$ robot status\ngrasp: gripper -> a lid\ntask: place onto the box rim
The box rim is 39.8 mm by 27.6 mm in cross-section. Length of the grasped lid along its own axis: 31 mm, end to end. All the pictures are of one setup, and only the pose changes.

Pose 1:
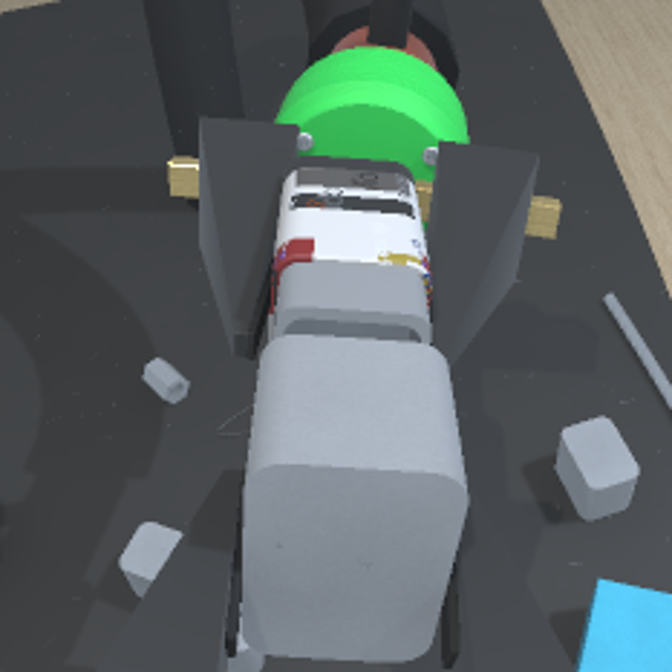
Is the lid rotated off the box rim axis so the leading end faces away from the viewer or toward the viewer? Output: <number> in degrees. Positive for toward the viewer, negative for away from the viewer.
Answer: 0

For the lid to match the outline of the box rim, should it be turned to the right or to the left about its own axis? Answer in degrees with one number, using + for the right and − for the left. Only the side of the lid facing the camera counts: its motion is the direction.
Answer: 0

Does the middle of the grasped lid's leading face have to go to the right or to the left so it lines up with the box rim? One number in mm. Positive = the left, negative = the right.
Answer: 0.0

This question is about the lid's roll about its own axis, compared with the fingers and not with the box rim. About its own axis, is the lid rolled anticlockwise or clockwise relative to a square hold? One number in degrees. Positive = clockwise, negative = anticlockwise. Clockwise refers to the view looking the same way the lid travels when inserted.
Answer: 0

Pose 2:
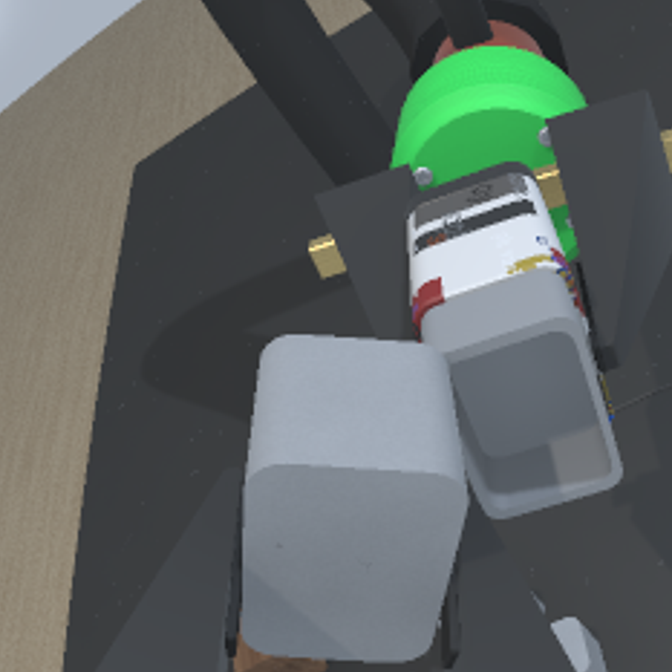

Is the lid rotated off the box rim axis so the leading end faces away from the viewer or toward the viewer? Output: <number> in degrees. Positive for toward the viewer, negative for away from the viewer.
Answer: +2

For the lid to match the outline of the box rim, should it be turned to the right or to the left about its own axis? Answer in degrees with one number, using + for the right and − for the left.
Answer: -28

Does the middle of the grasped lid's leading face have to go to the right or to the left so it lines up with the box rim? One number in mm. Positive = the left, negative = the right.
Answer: -32.4

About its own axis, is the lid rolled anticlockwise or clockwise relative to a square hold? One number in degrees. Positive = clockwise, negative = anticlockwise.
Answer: 0

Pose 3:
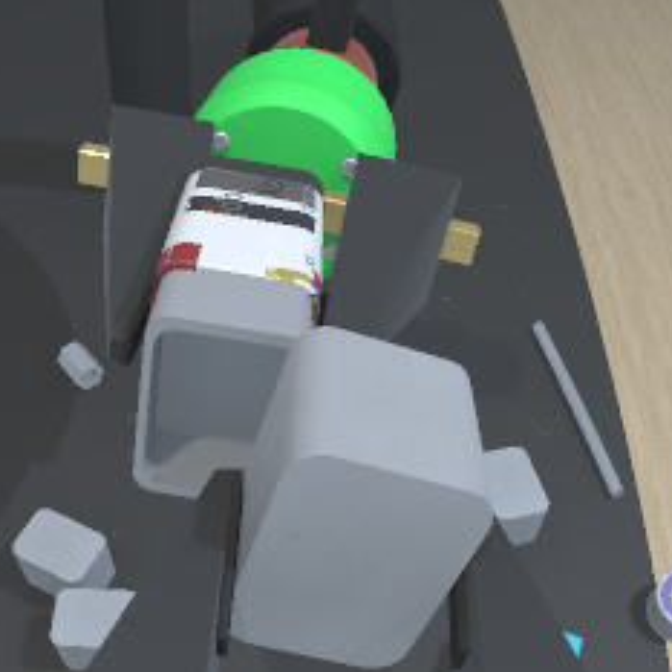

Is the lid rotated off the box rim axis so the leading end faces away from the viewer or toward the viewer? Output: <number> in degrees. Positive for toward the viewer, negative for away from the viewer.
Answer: 0

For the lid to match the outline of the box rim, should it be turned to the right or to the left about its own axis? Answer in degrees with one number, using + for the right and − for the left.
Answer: -7

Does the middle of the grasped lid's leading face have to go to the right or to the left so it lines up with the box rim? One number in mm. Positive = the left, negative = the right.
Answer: +23.8

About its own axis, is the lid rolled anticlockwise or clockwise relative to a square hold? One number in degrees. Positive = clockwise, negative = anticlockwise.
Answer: +14

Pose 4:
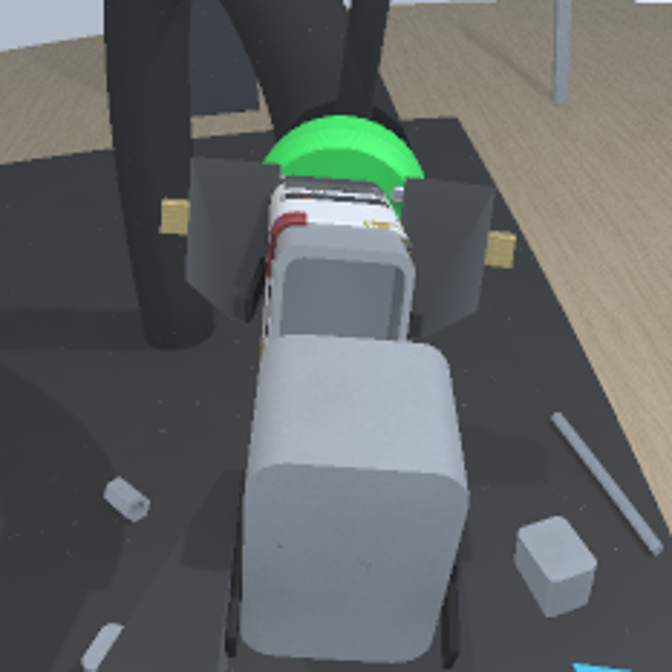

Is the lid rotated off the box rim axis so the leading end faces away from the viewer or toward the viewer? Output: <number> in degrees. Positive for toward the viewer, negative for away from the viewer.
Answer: +12

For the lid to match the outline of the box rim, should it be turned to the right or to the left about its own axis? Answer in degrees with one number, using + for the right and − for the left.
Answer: +1

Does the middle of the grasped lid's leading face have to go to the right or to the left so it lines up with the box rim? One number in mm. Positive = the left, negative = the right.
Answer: -1.4

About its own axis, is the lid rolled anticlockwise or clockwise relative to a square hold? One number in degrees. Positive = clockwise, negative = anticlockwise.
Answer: 0

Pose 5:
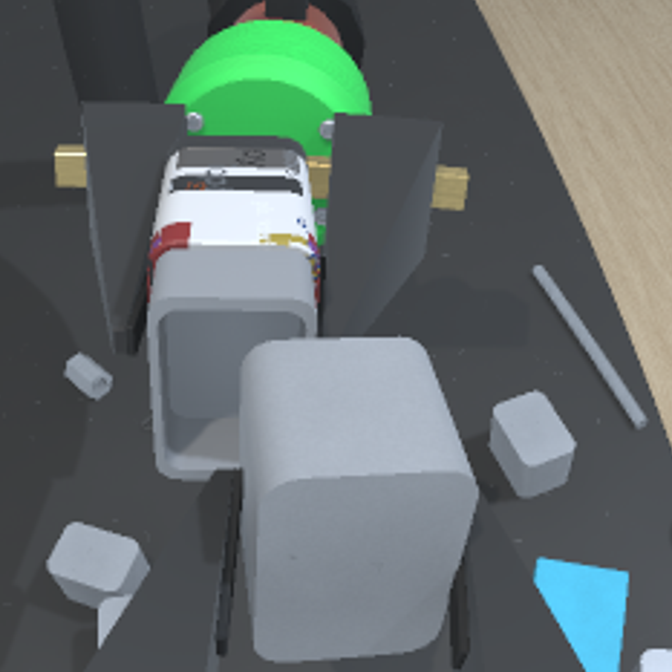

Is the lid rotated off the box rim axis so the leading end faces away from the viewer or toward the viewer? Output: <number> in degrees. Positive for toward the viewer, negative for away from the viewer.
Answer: +1

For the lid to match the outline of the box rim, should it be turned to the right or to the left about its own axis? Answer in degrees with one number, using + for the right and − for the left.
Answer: 0

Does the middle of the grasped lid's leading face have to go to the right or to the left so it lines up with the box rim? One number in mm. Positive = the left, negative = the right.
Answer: +16.5

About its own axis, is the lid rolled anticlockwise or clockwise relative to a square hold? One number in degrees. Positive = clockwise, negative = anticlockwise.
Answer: 0

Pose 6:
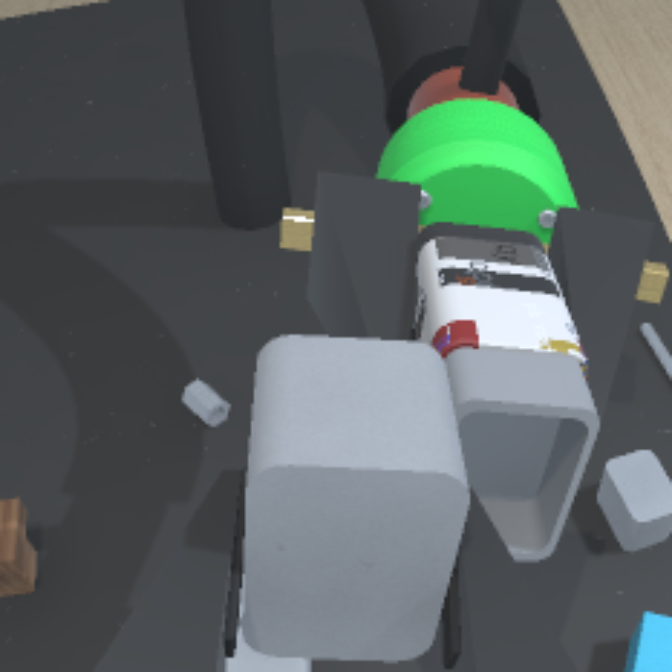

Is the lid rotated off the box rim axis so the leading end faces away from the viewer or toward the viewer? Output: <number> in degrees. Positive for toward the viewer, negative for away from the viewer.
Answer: 0

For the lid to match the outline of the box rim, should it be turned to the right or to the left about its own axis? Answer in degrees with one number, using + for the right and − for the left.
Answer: +1

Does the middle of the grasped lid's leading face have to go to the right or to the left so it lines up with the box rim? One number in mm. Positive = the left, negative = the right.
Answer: -28.7

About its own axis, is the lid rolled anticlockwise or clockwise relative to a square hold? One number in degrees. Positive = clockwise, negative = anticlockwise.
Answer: 0

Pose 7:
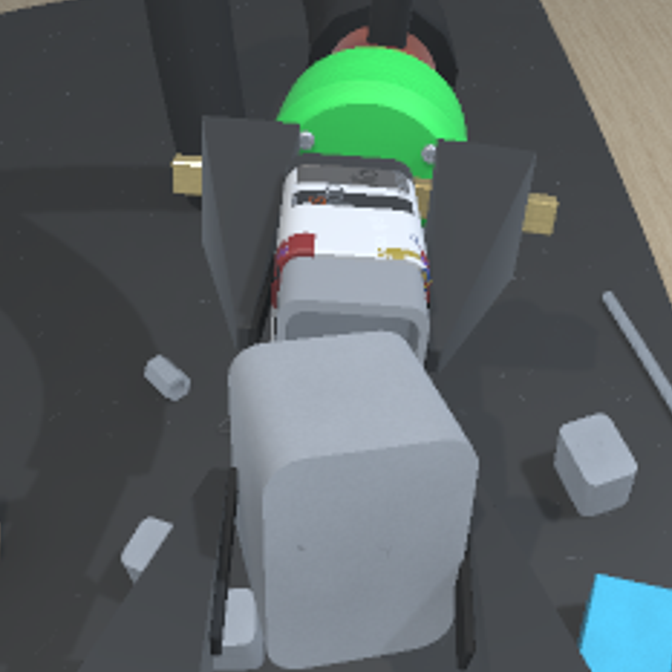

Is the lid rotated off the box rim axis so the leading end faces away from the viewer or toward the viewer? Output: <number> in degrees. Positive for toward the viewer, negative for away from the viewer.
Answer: -4

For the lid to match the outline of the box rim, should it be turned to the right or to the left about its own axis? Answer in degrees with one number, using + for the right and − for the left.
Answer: +3

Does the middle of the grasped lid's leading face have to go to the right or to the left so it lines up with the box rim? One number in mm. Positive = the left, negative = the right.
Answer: -4.8

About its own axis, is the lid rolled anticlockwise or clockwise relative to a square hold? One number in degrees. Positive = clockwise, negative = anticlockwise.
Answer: -3

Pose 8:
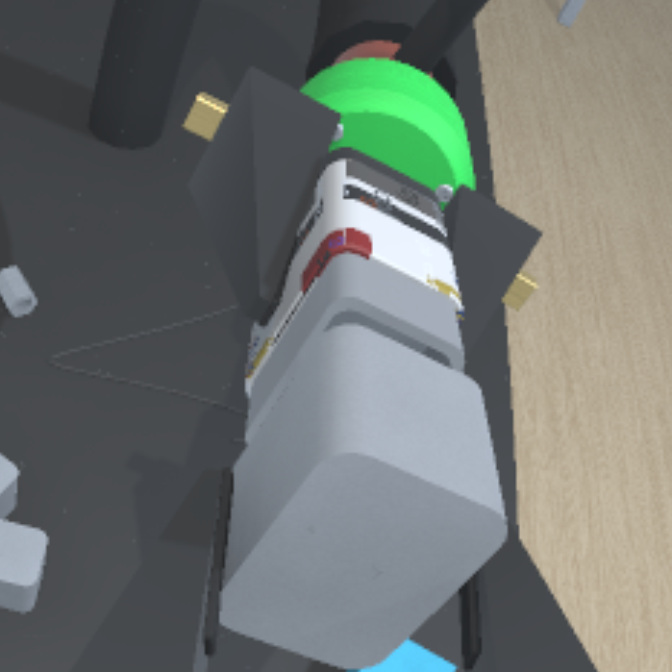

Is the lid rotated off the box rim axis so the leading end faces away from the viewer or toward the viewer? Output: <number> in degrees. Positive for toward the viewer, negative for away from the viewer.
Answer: 0

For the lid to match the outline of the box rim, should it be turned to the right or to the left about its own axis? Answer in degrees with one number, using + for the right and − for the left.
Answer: 0

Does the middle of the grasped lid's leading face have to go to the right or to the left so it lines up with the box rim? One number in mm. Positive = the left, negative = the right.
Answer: 0.0

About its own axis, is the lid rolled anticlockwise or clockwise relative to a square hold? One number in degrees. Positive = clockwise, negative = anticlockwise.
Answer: +25
